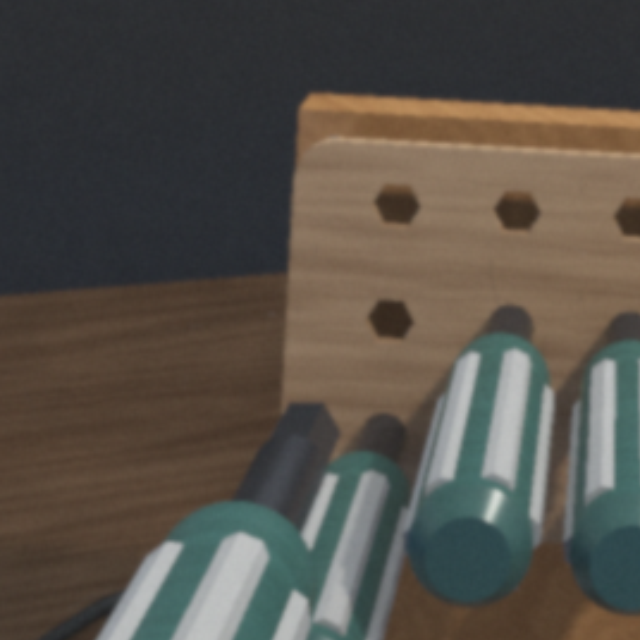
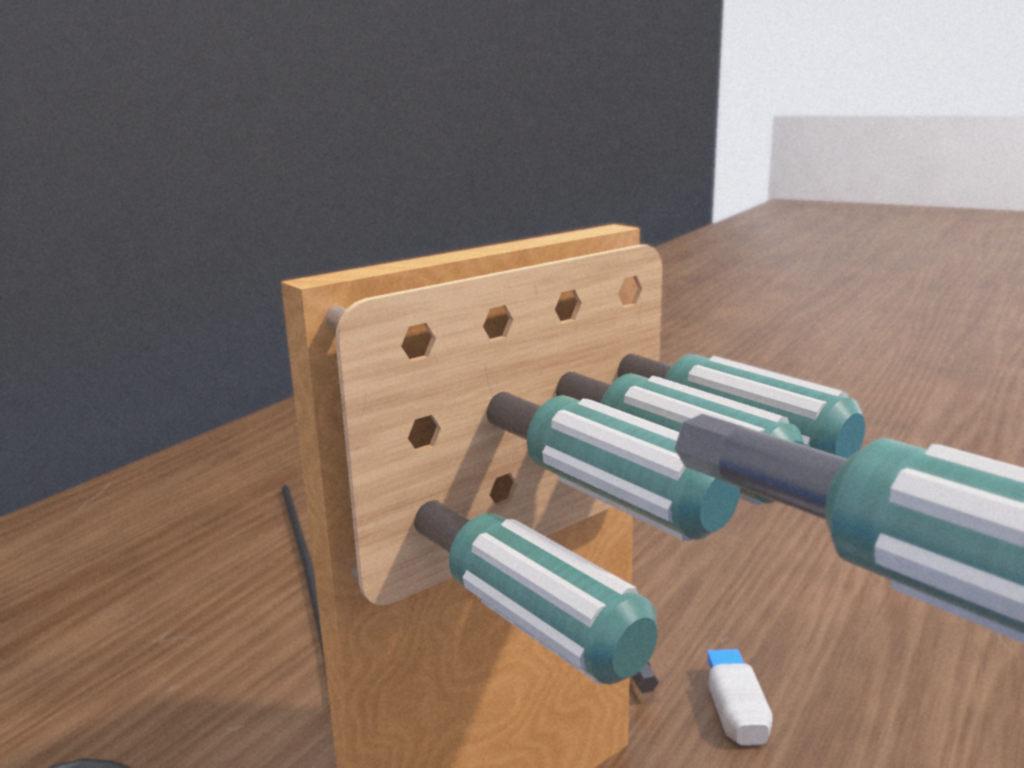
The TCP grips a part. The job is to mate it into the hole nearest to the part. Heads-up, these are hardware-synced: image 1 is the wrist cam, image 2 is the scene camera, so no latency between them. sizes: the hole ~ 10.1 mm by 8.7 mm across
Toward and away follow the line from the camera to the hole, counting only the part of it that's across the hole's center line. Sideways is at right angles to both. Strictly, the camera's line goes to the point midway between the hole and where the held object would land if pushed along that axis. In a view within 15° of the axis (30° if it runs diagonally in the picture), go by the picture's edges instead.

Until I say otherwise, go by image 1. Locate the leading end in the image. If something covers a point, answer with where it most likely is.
(307, 430)
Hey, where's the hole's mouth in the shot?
(396, 206)
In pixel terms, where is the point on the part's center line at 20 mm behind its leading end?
(267, 514)
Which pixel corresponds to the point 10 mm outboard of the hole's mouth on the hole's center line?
(387, 225)
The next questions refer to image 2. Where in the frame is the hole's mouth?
(418, 342)
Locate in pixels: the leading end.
(690, 439)
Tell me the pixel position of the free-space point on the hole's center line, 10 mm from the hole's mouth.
(442, 351)
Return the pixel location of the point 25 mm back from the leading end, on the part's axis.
(818, 483)
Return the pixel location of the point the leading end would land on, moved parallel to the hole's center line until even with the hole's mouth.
(425, 341)
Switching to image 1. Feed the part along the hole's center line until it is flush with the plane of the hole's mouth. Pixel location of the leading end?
(405, 207)
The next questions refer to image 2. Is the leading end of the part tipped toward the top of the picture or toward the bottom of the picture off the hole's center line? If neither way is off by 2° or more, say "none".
none
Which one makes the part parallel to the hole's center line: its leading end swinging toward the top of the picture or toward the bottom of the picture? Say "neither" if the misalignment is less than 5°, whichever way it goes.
neither
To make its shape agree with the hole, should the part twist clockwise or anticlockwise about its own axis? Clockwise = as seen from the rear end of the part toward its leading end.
Clockwise
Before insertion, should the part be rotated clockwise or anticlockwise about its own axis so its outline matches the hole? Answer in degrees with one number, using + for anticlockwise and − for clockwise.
-3
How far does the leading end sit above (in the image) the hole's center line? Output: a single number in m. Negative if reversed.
0.0008
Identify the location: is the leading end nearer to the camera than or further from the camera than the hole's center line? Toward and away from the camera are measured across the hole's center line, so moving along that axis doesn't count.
Further
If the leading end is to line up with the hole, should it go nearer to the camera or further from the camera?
Nearer
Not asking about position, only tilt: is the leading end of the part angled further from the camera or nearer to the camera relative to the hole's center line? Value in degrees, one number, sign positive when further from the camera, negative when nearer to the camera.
1
